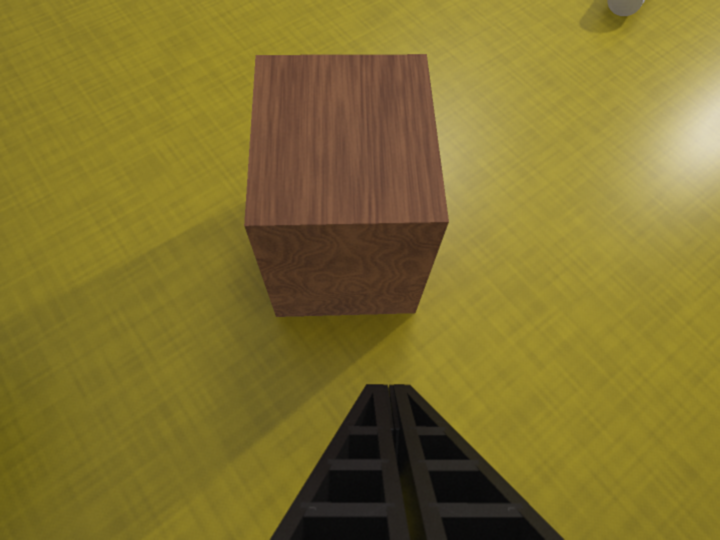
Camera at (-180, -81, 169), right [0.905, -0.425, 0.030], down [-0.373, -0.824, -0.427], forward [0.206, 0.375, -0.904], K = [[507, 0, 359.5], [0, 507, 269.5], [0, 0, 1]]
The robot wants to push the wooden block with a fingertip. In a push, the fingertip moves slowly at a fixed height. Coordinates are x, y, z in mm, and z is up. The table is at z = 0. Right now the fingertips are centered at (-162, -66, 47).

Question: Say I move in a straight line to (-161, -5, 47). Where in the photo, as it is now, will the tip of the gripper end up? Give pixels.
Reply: (295, 209)

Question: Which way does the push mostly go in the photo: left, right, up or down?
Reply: up

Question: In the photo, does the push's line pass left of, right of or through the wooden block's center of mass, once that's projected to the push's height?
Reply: Left of it

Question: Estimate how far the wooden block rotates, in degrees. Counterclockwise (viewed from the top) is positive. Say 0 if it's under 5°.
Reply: -18

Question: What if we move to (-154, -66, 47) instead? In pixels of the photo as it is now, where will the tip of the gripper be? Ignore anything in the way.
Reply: (419, 394)
